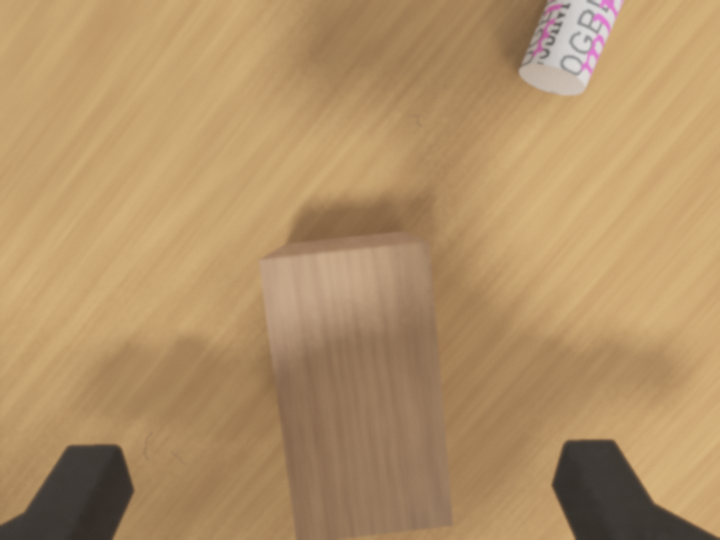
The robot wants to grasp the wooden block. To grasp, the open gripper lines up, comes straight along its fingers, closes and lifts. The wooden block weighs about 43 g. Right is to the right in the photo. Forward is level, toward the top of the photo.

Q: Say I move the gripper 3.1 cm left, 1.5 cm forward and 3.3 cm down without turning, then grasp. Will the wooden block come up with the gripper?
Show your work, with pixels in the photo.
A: Open fingertips: [60, 346] and [388, 345]
Their height above the table: 0.6 cm
Way in: a finger hits the wooden block at [408, 479].
Answer: No.

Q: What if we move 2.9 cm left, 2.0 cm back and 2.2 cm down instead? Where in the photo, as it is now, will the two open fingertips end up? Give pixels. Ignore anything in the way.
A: [56, 500] and [400, 495]

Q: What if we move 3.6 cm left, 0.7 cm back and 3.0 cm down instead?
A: [39, 434] and [366, 431]
